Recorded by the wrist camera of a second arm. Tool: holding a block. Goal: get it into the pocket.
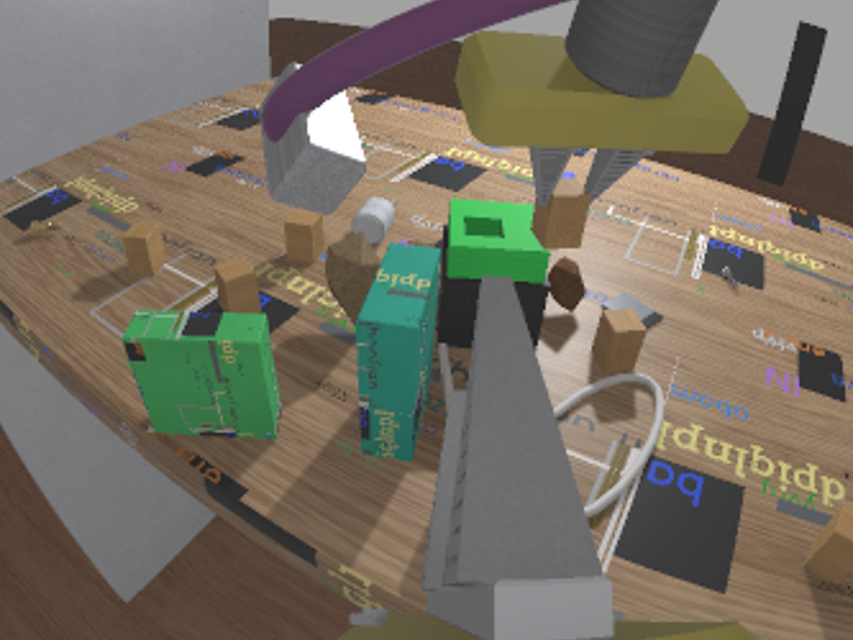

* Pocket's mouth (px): (483, 226)
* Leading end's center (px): (554, 239)
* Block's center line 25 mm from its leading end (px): (563, 192)
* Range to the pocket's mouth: 29.6 cm
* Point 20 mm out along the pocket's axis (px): (488, 191)
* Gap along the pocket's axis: 7.1 mm
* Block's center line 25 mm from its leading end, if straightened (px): (563, 192)
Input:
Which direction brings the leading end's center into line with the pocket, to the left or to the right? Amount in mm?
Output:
Left, 35.8 mm
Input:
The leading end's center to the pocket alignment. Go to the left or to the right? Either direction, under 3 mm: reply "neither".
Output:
Left
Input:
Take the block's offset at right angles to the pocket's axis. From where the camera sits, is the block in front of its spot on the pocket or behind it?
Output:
in front
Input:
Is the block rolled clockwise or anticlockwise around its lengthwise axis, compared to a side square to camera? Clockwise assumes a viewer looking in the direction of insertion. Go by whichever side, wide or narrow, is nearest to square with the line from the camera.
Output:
Anticlockwise
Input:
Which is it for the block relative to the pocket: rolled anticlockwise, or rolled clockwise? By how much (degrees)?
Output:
Can't tell exactly from this view: probably between 4° clockwise and 27° anticlockwise. A closer look or another angle would help.
